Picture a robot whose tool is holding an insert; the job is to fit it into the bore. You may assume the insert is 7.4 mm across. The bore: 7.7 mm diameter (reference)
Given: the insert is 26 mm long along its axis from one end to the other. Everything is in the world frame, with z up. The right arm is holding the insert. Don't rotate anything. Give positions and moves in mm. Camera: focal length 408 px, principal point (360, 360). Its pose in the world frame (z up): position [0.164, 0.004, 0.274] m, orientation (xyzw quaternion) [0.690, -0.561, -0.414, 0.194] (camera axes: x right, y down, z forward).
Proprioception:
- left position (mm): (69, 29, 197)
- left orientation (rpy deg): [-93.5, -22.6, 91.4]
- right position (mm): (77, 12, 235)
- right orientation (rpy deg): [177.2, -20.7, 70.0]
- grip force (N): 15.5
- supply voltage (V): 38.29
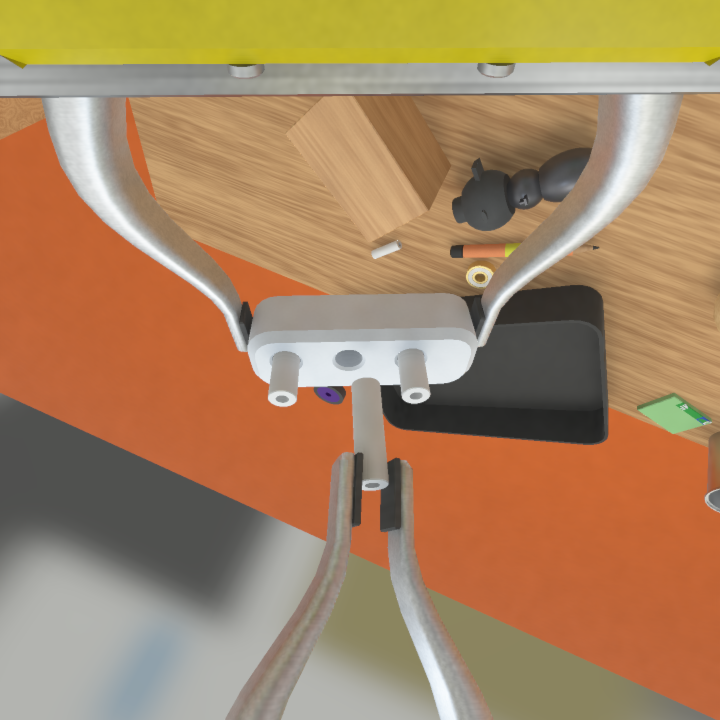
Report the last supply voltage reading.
38.29 V

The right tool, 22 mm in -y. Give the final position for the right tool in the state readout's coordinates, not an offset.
(77, -10, 235)

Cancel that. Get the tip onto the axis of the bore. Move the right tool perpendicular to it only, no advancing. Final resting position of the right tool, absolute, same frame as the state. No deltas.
(75, 16, 237)
